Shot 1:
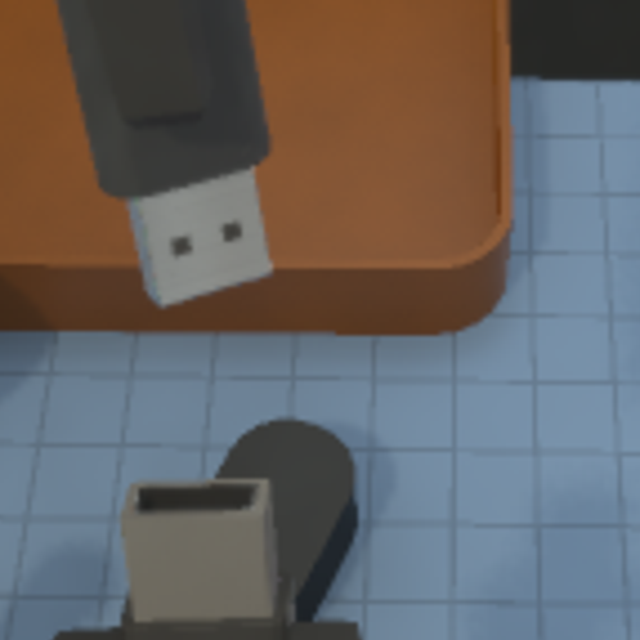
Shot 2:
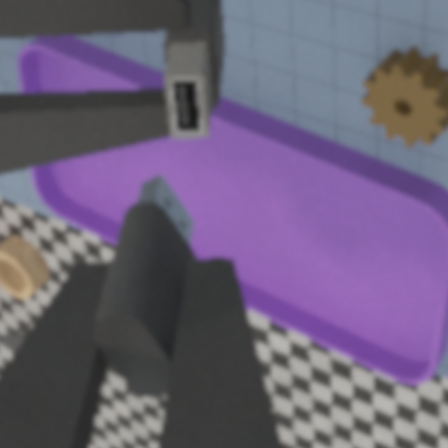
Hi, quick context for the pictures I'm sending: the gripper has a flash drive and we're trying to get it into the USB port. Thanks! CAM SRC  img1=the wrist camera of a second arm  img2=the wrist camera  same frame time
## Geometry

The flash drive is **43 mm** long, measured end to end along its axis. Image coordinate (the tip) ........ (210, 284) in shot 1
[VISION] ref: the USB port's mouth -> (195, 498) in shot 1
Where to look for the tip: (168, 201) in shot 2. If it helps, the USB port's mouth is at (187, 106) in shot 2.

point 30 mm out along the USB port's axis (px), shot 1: (166, 242)
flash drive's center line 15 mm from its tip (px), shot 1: (181, 143)
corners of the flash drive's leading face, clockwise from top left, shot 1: (146, 293), (257, 260), (273, 274), (160, 308)
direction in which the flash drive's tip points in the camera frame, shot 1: [0.12, 0.89, 0.45]
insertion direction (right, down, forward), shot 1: [0.03, 0.90, 0.44]
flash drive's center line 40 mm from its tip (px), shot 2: (139, 342)
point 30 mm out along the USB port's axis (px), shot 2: (173, 196)
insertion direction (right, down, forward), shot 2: [-0.01, -0.50, 0.87]
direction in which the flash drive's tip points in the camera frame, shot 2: [0.01, -0.42, 0.91]
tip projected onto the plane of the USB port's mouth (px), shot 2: (180, 124)
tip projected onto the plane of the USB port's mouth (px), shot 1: (233, 506)
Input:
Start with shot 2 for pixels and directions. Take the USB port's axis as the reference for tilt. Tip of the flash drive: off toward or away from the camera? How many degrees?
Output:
Away, 5°
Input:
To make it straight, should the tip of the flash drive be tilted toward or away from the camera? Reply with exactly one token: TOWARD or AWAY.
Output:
TOWARD
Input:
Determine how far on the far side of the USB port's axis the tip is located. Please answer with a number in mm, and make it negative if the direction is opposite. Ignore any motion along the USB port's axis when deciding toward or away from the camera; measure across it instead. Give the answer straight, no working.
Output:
4.5
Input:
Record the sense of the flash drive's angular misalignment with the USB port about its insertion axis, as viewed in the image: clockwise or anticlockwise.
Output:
anticlockwise
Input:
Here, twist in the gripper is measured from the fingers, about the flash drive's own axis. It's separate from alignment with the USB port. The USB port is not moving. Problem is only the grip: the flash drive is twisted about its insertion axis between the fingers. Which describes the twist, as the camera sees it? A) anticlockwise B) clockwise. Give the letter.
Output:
A
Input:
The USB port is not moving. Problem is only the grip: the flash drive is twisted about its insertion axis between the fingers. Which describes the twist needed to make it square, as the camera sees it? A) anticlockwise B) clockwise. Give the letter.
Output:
B
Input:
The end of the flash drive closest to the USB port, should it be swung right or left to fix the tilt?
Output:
It should be swung left.
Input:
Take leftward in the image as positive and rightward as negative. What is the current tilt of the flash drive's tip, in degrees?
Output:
-2°
